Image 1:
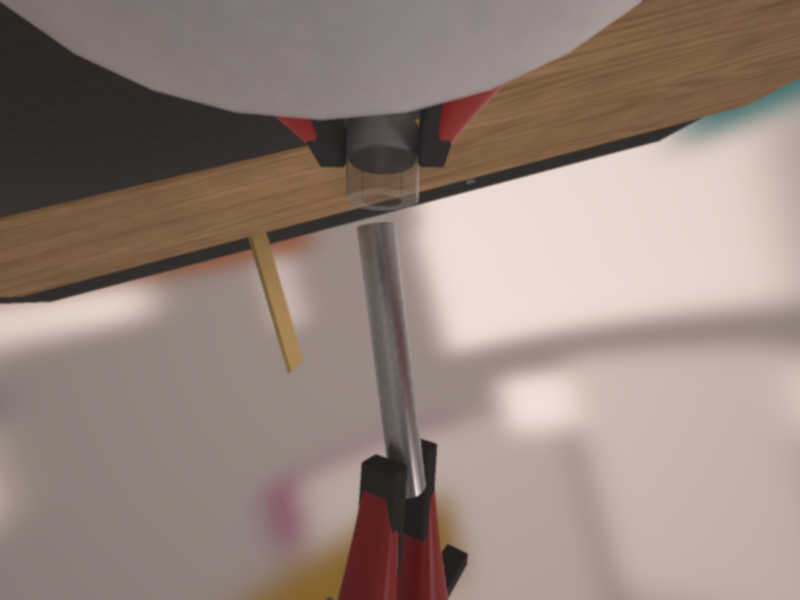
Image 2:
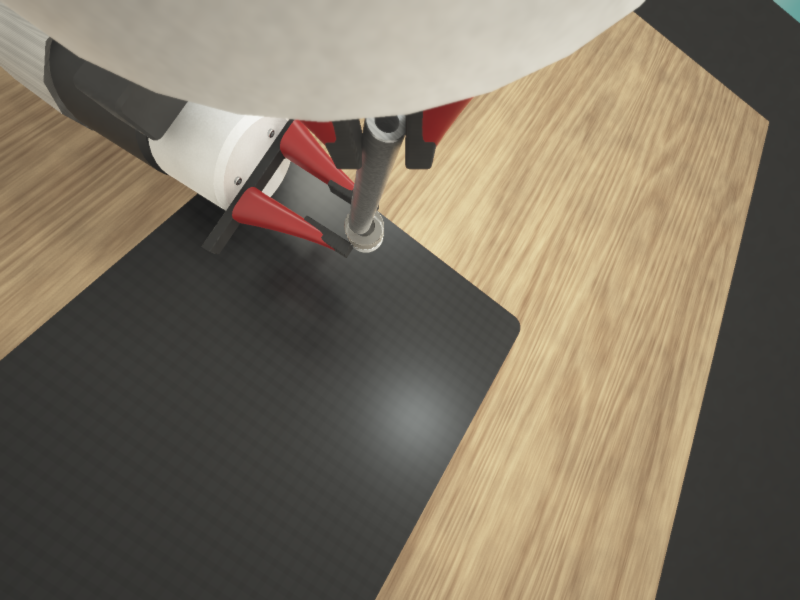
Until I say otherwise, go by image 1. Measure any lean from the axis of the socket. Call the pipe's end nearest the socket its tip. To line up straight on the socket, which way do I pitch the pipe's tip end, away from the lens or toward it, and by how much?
Away from the lens, 5°

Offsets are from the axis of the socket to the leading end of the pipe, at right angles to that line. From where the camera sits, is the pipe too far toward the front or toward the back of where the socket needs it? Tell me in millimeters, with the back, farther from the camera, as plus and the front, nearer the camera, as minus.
-1.3 mm

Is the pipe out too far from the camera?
No

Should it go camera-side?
No.

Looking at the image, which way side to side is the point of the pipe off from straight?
Left

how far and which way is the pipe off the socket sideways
2.0 mm left

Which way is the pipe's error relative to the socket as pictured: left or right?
Left

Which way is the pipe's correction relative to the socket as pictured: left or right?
Right
